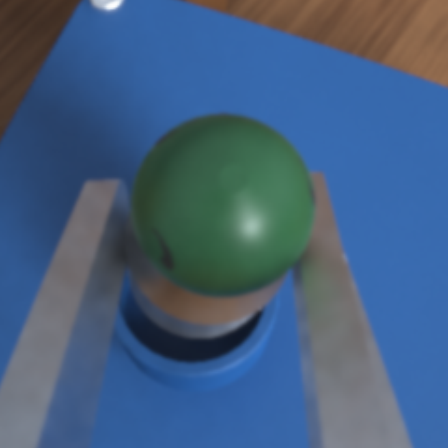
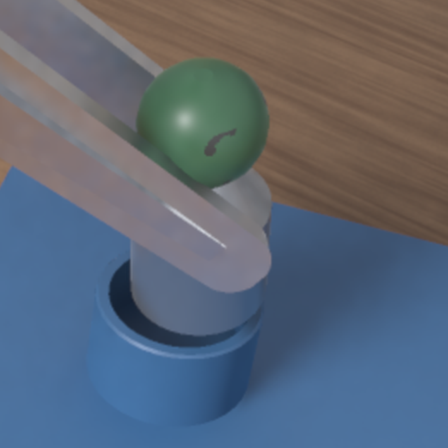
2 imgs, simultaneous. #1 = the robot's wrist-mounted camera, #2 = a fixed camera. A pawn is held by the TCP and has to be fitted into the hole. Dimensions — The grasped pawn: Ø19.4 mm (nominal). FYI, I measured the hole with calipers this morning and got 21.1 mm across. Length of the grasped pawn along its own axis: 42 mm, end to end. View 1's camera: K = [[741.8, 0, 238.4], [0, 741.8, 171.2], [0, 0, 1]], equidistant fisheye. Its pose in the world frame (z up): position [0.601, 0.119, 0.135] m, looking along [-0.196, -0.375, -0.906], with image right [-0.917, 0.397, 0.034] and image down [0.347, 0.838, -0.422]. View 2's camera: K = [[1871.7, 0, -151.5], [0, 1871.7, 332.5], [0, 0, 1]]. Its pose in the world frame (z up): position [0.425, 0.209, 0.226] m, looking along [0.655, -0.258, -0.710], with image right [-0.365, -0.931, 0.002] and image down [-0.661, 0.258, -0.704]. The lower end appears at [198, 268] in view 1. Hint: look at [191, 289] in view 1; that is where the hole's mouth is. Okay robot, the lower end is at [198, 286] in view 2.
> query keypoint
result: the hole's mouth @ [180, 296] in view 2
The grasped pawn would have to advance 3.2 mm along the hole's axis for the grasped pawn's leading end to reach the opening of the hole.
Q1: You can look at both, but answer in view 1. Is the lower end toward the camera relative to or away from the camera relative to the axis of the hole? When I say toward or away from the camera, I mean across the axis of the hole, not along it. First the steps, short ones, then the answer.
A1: View 1: lower end at [198, 268], hole at [191, 289]
View 2: lower end at [198, 286], hole at [180, 296]
Let g be the gap along the axis, d the offset away from view 1's camera, and s the offset to the right in view 1
s ≈ 1.2 mm
In view 1 it looks 2.8 mm out along the axis: 0.27 g + 0.96 d - 0.02 s = 2.8
In view 2 it looks 2.0 mm out along the axis: 0.73 g + 0.2 d - 0.65 s = 2.0
Solving: g = 3.3 mm, d = 2.0 mm
=> Away
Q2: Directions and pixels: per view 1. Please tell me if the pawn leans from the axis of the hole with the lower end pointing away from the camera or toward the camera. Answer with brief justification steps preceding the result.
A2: If it were straight, the pawn would be seen about 18° from end-on
It's seen about 11° from end-on
Its tail end leans 18 - 11 = 7° toward the camera, so its lower end points away from the camera
=> Away
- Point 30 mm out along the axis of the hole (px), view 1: [184, 209]
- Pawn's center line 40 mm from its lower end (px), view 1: [231, 184]
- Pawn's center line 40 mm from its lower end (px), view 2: [203, 84]
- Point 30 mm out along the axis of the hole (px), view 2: [208, 138]
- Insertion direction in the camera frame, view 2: [0.00, 0.70, 0.71]
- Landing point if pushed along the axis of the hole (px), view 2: [195, 301]
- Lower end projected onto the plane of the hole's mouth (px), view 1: [199, 274]
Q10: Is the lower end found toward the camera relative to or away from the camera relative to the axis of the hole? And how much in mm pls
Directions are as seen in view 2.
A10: Toward, 0.5 mm
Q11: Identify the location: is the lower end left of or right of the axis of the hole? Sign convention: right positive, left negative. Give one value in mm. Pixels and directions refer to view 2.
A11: 2.3
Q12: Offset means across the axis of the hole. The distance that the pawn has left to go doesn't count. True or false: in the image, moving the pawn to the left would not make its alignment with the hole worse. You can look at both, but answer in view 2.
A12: True
